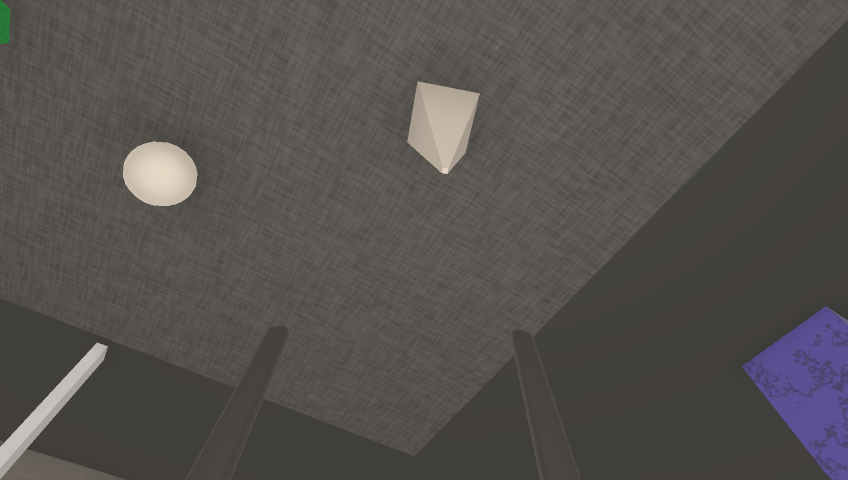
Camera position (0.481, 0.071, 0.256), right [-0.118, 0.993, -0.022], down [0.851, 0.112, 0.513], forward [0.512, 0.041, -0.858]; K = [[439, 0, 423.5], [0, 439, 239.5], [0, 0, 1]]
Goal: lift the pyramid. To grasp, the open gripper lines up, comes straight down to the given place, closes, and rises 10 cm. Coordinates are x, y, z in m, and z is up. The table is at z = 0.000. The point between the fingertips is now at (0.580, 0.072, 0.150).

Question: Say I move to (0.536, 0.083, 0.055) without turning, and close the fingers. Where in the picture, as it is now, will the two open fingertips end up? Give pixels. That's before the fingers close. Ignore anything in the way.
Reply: (368, 120) and (525, 122)

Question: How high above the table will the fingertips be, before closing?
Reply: 0.055 m

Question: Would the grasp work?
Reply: No.

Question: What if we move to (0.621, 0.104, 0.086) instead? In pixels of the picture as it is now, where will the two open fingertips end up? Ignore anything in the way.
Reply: (393, 311) and (538, 313)

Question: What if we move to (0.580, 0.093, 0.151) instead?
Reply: (352, 340) and (576, 344)

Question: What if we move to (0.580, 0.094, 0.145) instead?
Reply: (358, 326) and (573, 330)

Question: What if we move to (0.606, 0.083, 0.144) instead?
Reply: (325, 376) and (521, 380)

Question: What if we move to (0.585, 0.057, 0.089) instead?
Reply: (293, 241) and (454, 244)

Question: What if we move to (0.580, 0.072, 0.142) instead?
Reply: (295, 314) and (507, 317)

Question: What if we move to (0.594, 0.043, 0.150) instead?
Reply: (203, 353) and (417, 357)

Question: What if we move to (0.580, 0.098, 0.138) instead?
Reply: (373, 317) and (580, 321)
